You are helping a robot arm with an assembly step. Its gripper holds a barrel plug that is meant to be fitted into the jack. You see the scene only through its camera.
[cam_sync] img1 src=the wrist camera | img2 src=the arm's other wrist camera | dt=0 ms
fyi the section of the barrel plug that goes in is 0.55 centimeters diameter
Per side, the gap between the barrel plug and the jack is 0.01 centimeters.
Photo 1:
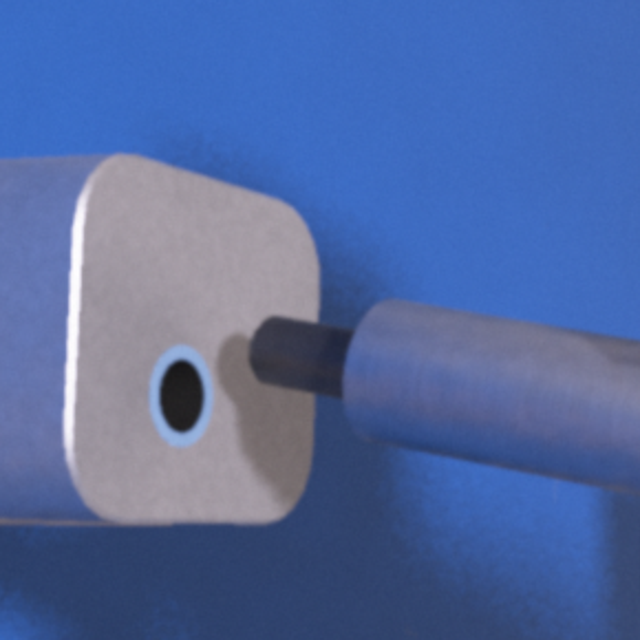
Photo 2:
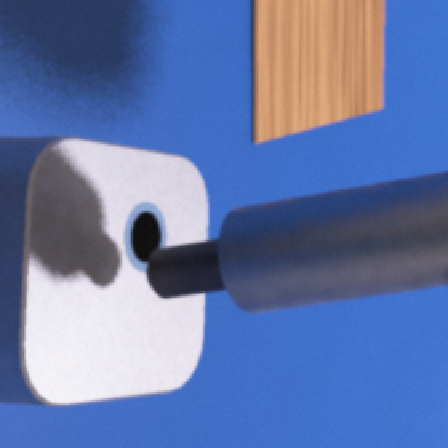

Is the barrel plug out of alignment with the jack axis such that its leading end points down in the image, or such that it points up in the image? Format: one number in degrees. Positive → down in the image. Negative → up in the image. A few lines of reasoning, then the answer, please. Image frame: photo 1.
Leading end at (262, 348)
30 mm back along its center line: (608, 412)
If it were straight, that would be at (615, 346)
The difference has a component of 65.4 px down in the image
At about 13.66 px/mm, that's 65.4 / 13.66 = 4.8 mm
Its tail end leans asin(4.8 / 30) = 9° that way, so its leading end points up in the image
So: -9
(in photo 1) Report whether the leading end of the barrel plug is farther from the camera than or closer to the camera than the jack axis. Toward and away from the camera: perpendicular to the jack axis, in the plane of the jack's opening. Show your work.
Photo 1: leading end at (262, 348), jack at (181, 396)
Photo 2: leading end at (156, 274), jack at (145, 237)
Let g be the gap along the axis, d the offset away from photo 1's camera, and s the offset downward in photo 1
s ≈ -3.7 mm
In photo 1 it looks 6.1 mm out along the axis: 0.81 g + 0.59 d + 0.01 s = 6.1
In photo 2 it looks 1.2 mm out along the axis: 0.82 g - 0.57 d - 0.03 s = 1.2
Solving: g = 4.4 mm, d = 4.4 mm
So: Farther
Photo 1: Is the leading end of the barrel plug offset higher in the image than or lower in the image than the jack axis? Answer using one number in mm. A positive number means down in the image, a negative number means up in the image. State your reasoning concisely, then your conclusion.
Leading end at (262, 348), jack at (181, 396)
Gap along the axis ≈ 4.3 mm
Pushed straight in, it lands at (215, 348)
Its miss has a component of 47.6 px up in the image
Scale that way ≈ 12.79 px/mm
Offset = 47.6 / 12.79 = 3.7 mm
So: -3.7
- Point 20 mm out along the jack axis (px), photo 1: (412, 397)
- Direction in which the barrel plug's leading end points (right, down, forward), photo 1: [-0.93, -0.17, 0.32]
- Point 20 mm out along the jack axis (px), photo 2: (308, 240)
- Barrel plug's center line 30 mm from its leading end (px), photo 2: (415, 233)
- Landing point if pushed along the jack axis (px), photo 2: (121, 273)
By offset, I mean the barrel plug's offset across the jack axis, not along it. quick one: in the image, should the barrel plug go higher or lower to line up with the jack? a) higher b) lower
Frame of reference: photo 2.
a
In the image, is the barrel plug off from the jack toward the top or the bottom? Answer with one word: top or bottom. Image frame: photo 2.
bottom
